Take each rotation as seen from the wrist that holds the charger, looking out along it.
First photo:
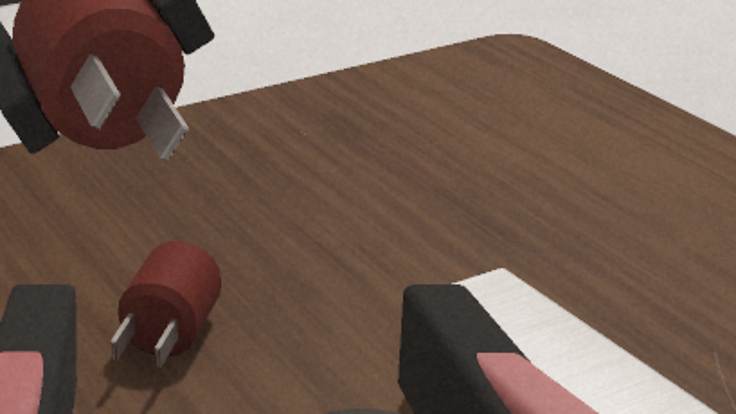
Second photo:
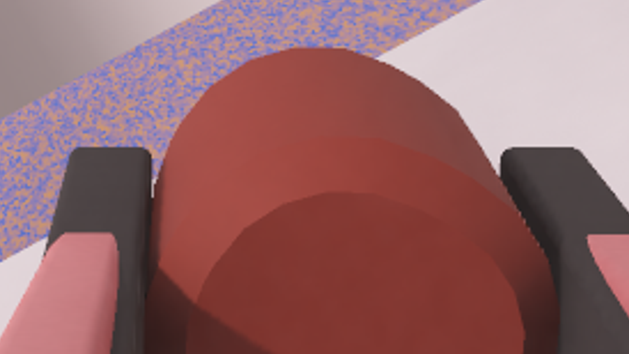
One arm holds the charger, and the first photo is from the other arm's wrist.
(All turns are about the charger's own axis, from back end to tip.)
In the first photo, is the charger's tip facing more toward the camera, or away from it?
toward

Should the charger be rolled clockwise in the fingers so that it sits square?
no
